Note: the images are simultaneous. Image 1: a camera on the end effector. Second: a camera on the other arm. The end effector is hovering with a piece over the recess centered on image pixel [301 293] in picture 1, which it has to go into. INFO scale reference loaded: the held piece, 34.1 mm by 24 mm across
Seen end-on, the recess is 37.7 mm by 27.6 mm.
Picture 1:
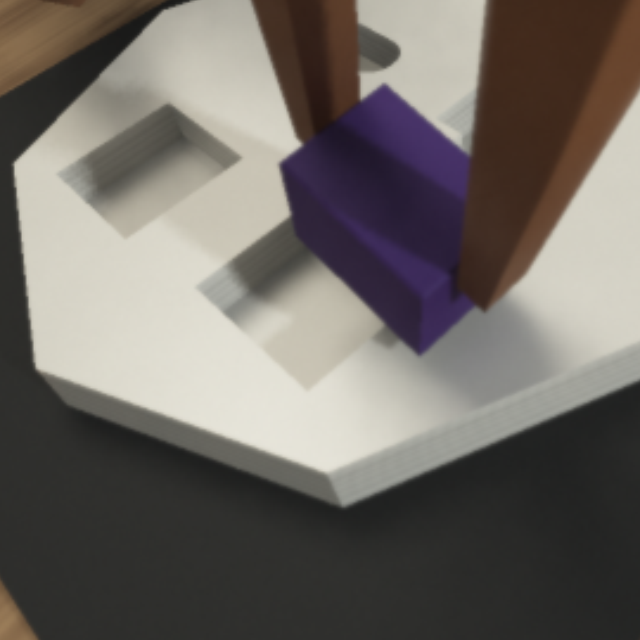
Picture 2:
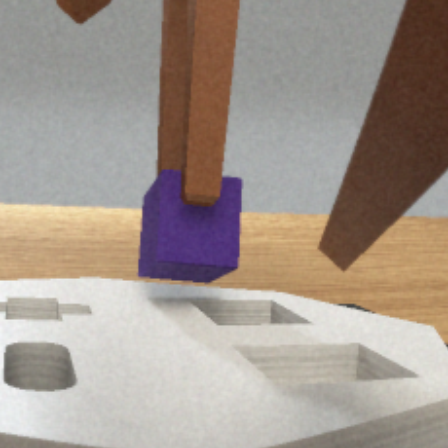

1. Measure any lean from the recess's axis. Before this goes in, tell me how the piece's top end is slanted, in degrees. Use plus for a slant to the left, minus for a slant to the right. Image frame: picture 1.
-4°
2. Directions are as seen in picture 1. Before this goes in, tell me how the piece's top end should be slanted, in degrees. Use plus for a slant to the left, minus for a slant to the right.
+4°
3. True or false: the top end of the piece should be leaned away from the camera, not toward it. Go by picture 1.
True
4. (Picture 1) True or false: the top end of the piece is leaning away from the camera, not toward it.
False
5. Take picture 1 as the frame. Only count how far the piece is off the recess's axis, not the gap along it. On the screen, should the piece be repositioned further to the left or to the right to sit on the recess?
It should be repositioned further to the left.
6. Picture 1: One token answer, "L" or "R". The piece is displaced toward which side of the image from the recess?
R
